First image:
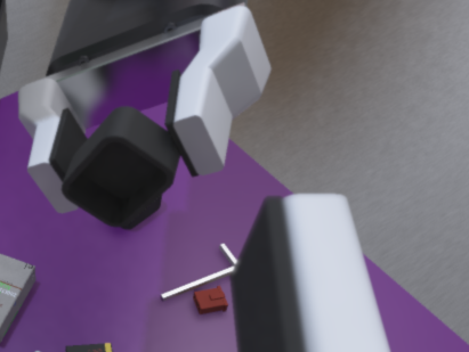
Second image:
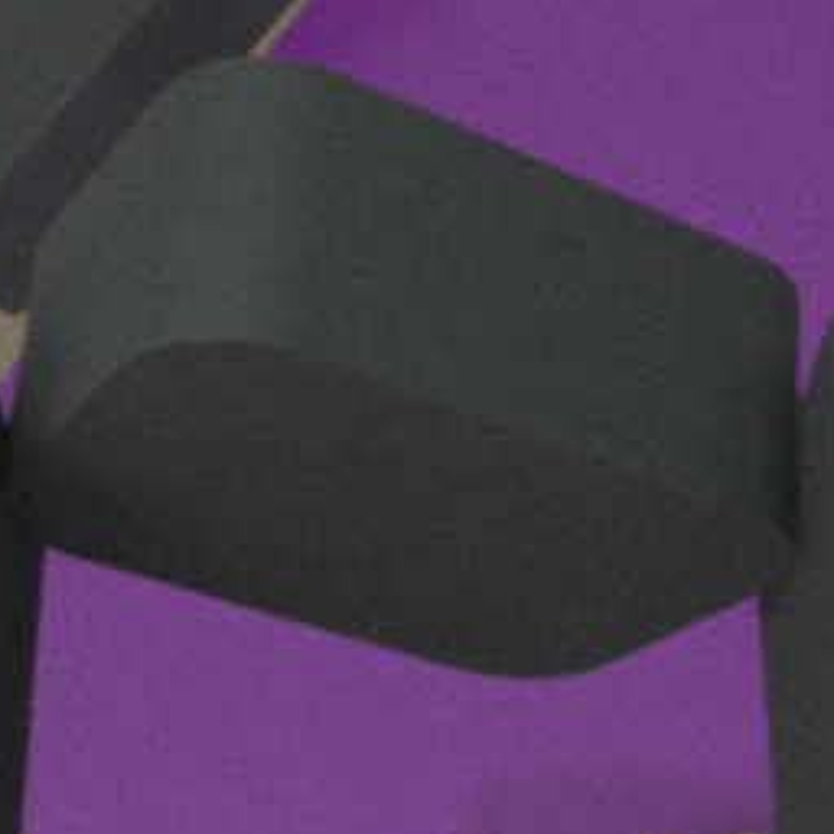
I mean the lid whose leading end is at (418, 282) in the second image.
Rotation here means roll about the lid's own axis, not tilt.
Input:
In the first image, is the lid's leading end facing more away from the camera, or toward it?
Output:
toward
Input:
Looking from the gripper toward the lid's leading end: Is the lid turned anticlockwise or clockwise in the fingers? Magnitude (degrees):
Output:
clockwise, 30°
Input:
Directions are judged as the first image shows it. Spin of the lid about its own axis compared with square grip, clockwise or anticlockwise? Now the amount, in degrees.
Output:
anticlockwise, 30°
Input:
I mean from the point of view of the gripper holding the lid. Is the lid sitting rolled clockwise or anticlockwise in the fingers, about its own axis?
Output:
clockwise
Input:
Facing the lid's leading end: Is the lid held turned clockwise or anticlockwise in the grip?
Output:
anticlockwise
